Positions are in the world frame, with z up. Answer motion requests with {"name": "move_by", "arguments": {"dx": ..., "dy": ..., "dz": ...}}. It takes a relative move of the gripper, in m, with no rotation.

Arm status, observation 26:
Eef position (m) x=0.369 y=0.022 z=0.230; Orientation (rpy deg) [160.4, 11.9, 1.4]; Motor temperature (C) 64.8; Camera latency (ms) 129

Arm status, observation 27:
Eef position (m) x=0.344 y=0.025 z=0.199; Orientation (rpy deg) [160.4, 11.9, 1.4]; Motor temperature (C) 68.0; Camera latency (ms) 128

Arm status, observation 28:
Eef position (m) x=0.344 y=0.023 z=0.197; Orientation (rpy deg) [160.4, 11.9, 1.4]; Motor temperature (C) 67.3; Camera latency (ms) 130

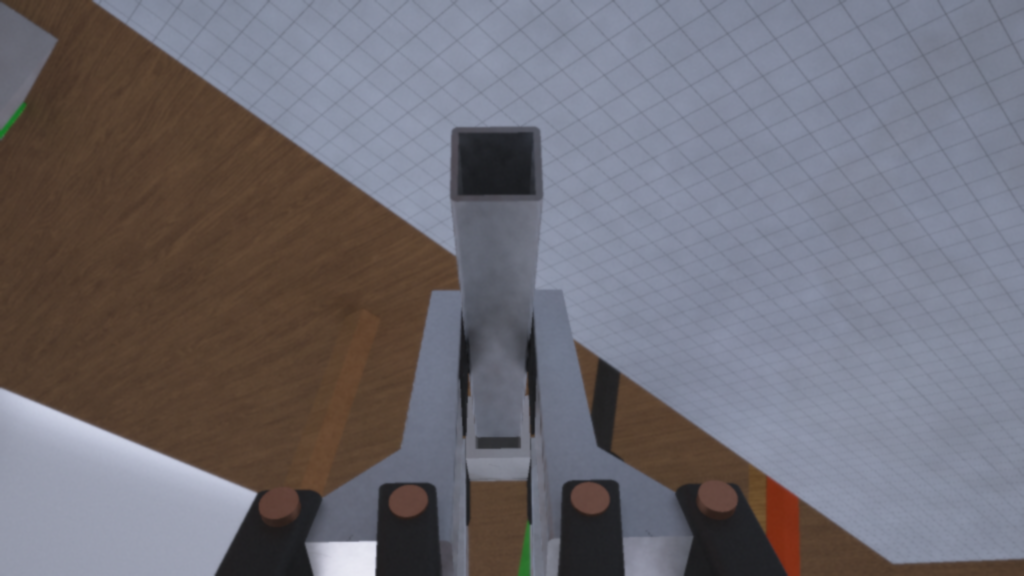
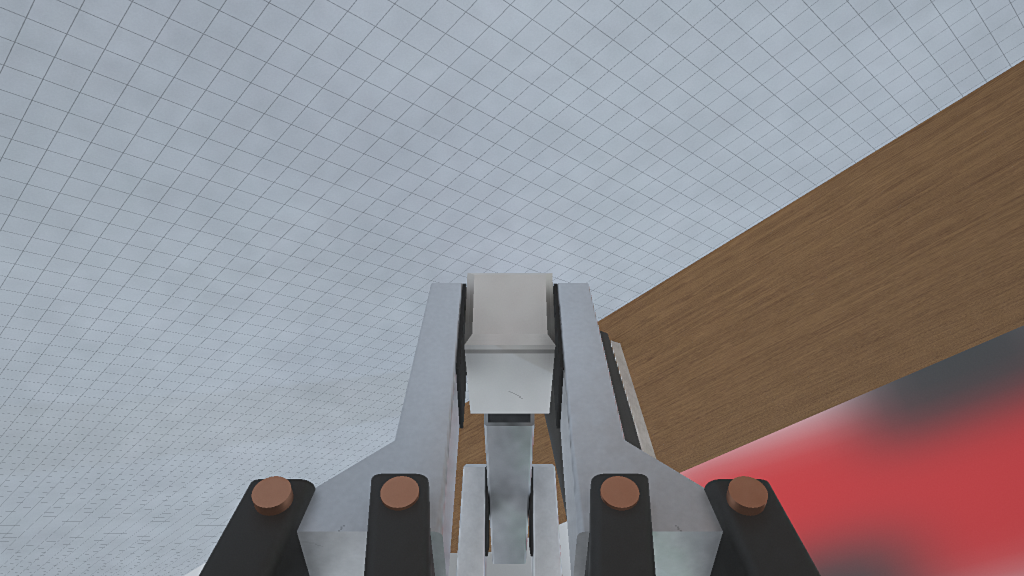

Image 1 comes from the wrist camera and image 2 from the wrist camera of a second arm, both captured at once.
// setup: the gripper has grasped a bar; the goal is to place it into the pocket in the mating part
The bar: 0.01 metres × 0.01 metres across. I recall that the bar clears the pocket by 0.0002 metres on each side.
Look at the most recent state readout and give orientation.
[160.4, 11.9, 1.4]

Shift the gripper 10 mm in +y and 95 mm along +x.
{"name": "move_by", "arguments": {"dx": 0.095, "dy": 0.010, "dz": 0.000}}

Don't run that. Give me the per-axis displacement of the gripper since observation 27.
x=0.000 y=-0.002 z=-0.002
